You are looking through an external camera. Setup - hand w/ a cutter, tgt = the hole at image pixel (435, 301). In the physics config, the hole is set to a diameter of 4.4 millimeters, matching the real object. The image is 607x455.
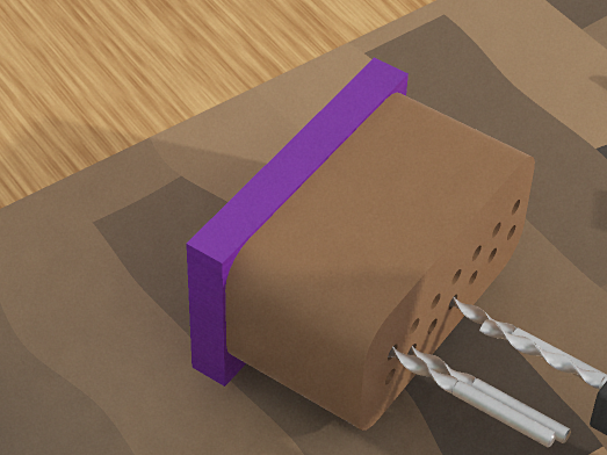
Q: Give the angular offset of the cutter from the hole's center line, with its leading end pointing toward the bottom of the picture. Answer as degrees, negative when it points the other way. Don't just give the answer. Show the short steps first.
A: Leading end at [483, 324]
30 mm back along its center line: [595, 379]
If it were straight, that would be at [593, 383]
The difference has a component of 4.4 px toward the top of the picture
At about 4.26 px/mm, that's 4.4 / 4.26 = 1.0 mm
Its back end leans asin(1.0 / 30) = 2° that way, so its leading end points toward the bottom of the picture
Answer: 2
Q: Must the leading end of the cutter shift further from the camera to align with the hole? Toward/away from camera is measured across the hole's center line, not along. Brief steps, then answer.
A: Leading end at [483, 324], hole at [435, 301]
Gap along the axis ≈ 11.7 mm
Pushed straight in, it lands at [442, 303]
Its miss has a component of 6.6 px further from the camera
Scale that way ≈ 1.17 px/mm
Offset = 6.6 / 1.17 = 5.6 mm
Answer: No
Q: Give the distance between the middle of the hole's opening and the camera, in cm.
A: 40.3 cm
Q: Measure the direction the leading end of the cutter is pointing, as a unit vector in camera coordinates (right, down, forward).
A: [-0.84, -0.42, 0.35]
